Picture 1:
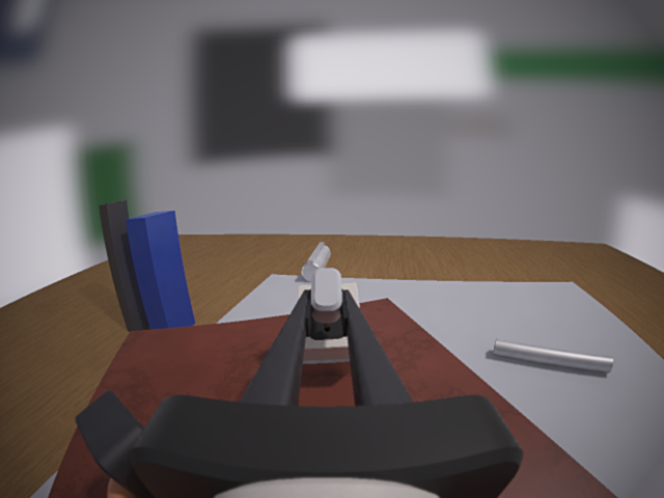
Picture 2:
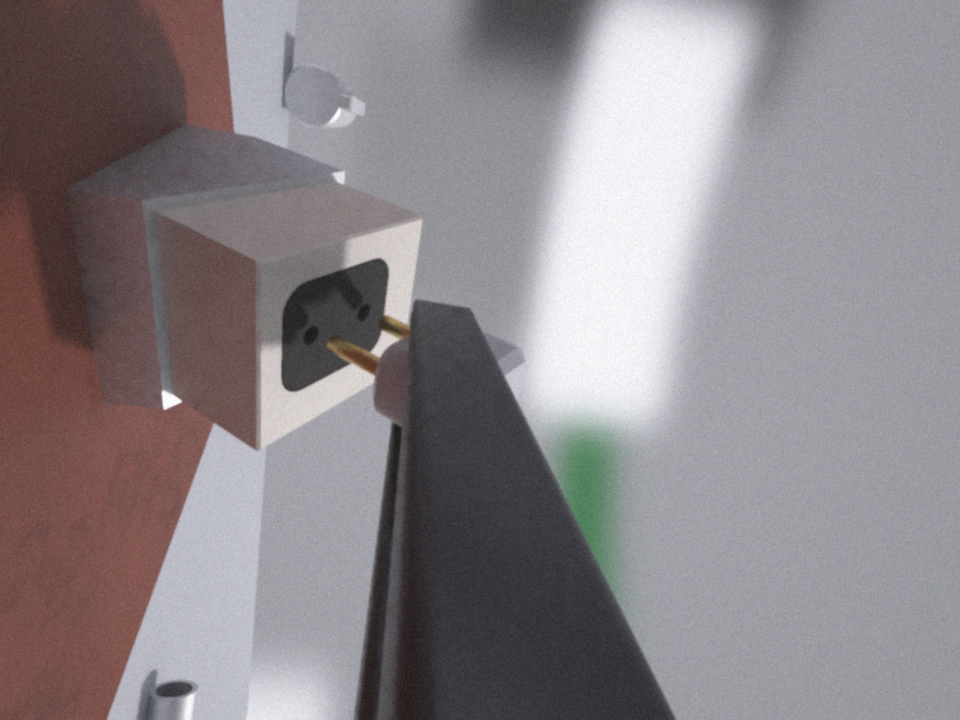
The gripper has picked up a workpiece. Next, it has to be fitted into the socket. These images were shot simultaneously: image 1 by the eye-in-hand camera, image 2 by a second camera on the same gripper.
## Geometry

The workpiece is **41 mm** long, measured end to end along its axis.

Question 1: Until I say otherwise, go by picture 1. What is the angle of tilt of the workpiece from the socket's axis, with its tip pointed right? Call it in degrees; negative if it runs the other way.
0
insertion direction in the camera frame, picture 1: [0.01, 0.61, 0.79]
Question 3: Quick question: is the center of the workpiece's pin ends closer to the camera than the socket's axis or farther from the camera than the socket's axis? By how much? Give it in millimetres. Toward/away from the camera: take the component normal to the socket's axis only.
farther, 0.9 mm
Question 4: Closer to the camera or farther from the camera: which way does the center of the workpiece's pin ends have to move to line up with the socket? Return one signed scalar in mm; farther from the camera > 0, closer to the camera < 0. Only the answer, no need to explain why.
-0.9
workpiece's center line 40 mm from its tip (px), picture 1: [326, 287]
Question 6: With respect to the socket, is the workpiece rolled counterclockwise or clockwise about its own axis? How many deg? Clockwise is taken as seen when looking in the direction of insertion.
clockwise, 3 deg
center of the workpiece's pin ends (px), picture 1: [326, 313]
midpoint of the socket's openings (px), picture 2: [338, 323]
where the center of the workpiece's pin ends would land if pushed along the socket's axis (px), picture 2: [341, 322]
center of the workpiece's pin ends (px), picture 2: [358, 331]
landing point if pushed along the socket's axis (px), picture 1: [326, 316]
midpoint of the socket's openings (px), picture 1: [326, 317]
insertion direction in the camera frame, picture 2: [-0.84, -0.41, 0.36]
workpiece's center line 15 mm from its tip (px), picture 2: [406, 356]
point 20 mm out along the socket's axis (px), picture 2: [401, 355]
